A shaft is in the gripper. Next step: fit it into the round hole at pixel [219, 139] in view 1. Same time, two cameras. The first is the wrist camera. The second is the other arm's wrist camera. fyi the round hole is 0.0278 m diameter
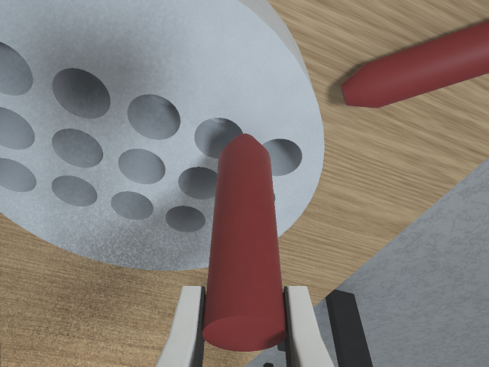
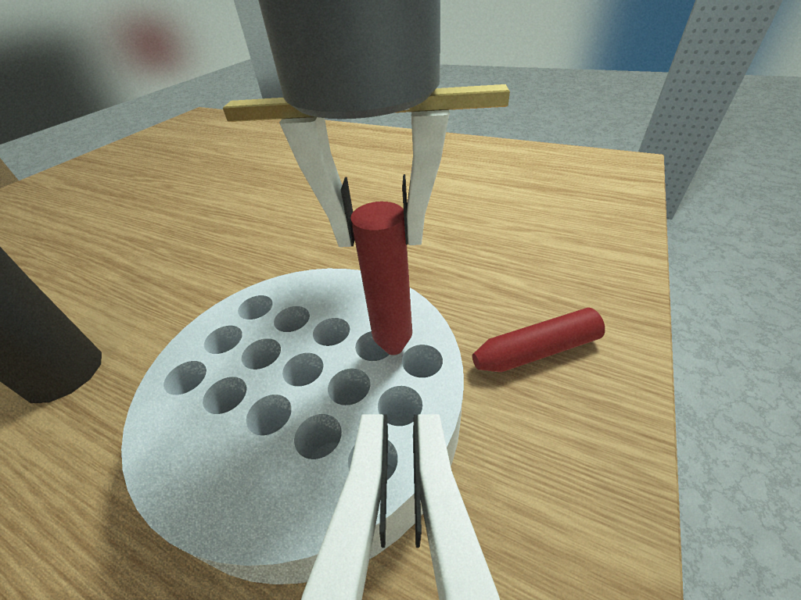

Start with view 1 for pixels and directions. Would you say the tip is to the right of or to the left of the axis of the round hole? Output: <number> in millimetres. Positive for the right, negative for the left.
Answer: 14.2
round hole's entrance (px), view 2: (374, 345)
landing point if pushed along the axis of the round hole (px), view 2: (394, 347)
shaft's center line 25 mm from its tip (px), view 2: (391, 323)
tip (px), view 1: (244, 143)
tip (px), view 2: (394, 347)
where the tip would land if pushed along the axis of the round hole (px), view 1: (244, 142)
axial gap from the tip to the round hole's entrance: 0.1 mm
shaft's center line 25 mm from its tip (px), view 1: (244, 172)

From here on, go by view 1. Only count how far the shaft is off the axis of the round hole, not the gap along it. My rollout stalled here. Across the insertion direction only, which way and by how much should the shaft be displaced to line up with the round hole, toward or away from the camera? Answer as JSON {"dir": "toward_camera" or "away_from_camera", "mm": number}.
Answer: {"dir": "toward_camera", "mm": 1.6}

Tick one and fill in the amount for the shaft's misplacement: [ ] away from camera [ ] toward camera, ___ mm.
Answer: Away from camera, 1.6 mm
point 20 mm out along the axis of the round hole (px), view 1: (217, 161)
